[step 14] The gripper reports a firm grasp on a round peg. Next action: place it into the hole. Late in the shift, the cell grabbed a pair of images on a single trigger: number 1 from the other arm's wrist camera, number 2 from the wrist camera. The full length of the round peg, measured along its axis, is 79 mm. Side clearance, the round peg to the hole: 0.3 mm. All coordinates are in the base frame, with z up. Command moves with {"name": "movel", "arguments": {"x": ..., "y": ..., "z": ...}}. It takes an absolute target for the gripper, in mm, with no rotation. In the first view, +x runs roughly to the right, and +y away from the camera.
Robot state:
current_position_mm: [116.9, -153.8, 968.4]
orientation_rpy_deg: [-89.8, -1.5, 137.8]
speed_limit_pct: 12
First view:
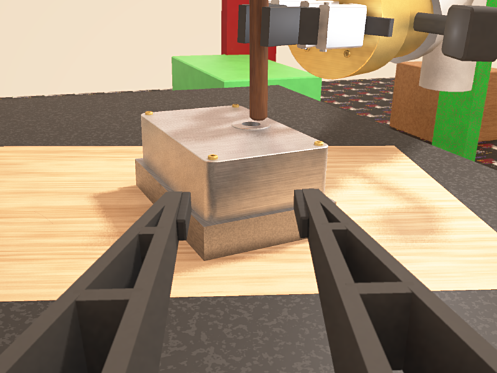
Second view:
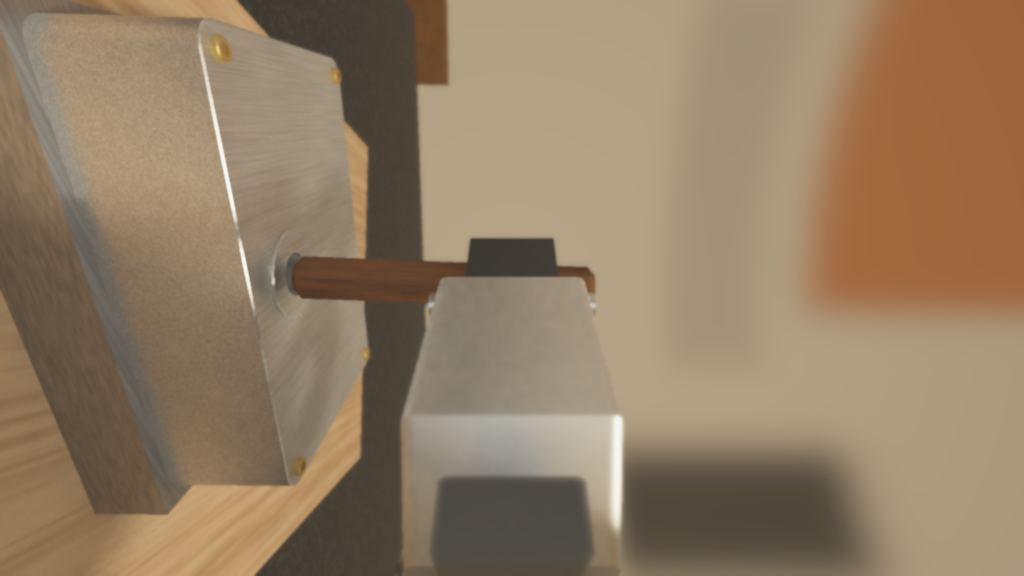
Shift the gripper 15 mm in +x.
{"name": "movel", "arguments": {"x": 131.9, "y": -153.8, "z": 968.4}}
